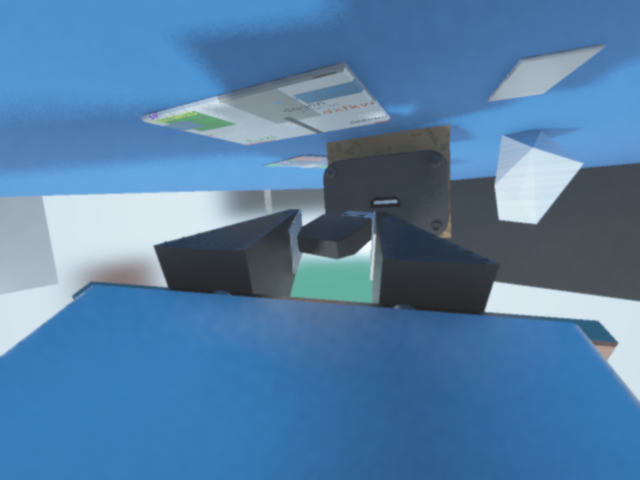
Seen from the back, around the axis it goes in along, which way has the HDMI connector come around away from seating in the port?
Clockwise
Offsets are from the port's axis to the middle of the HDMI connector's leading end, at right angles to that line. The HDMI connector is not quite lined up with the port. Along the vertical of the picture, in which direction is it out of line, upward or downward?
Downward
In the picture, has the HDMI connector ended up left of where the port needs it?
Yes
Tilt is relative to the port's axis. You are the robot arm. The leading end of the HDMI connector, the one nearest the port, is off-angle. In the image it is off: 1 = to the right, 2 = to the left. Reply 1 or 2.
1
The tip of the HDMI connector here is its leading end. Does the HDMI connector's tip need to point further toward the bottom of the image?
Yes
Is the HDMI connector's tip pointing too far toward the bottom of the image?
No
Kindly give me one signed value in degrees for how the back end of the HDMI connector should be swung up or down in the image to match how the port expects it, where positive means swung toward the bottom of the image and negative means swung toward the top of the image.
-16°
